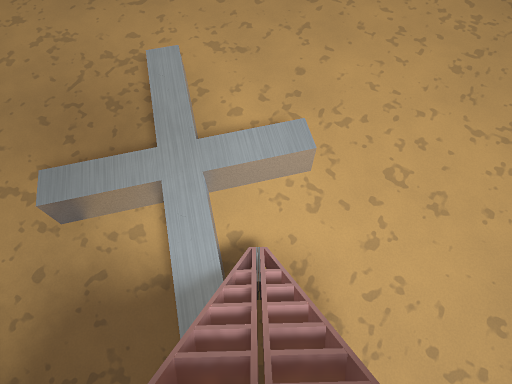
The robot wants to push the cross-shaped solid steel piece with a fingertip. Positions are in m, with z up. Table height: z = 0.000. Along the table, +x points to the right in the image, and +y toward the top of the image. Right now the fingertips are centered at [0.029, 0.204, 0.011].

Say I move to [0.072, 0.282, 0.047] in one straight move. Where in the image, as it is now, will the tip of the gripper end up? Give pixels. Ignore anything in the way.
[348, 70]

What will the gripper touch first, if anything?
Nothing
